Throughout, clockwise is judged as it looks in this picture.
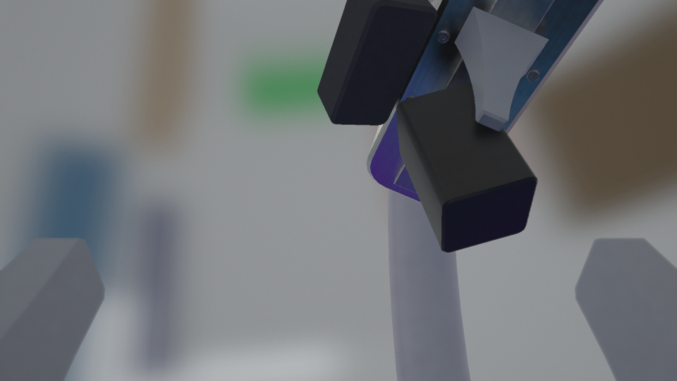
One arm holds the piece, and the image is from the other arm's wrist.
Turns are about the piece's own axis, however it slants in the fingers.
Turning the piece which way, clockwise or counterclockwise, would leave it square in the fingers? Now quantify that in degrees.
Clockwise, 27°
